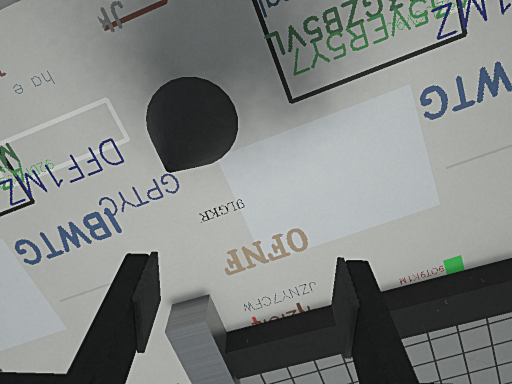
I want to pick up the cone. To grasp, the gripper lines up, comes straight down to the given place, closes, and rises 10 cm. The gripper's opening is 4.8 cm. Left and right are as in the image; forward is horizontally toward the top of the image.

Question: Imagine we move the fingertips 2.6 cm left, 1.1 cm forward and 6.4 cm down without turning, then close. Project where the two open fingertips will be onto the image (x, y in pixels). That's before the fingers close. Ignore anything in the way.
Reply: (124, 160) and (244, 164)

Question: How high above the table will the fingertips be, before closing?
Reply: 3.7 cm

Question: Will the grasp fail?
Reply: No
